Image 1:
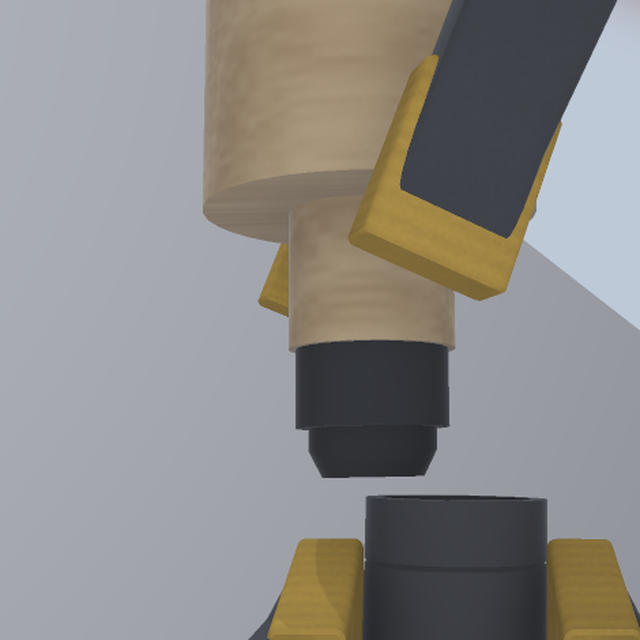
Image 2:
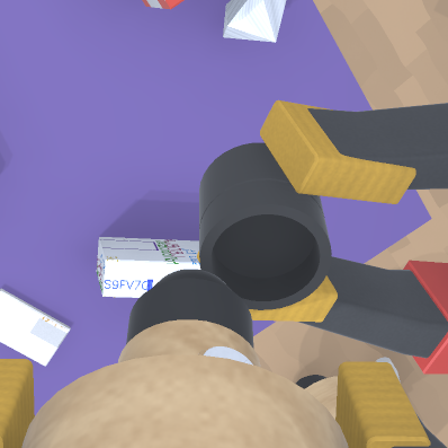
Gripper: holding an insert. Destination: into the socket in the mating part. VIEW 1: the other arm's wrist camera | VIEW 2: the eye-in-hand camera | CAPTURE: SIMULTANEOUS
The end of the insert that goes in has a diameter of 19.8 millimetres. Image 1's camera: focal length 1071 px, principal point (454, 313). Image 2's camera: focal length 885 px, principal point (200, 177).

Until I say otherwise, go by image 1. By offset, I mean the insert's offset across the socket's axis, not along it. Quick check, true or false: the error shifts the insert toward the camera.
False
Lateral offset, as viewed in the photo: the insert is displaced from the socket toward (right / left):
Left
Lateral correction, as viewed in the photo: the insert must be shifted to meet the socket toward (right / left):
Right
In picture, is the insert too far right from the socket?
No
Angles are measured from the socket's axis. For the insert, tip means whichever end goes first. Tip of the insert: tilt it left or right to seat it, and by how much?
Left by 2°
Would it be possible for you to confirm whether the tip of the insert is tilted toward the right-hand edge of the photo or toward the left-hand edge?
It is tilted toward the right-hand edge.
